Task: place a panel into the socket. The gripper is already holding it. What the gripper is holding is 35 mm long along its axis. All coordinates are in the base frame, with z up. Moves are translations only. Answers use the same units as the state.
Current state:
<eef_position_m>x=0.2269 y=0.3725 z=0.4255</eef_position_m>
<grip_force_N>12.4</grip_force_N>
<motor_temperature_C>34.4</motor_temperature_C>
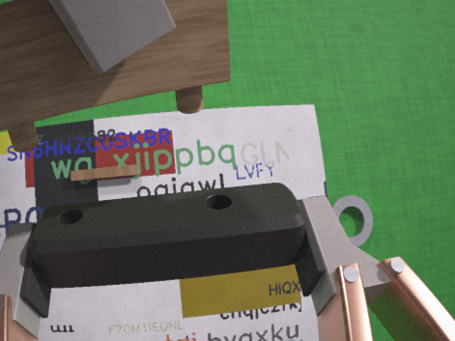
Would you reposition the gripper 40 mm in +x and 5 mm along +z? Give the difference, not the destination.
x=0.0400 y=0.0000 z=0.0050
